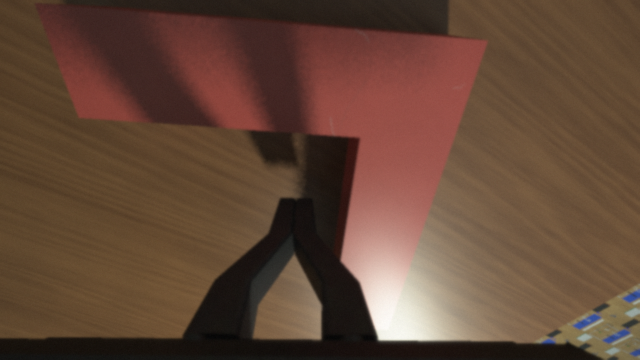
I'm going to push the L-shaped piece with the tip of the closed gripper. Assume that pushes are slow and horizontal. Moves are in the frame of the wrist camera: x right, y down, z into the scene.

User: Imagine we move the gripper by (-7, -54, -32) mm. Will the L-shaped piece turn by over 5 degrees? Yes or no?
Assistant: Yes
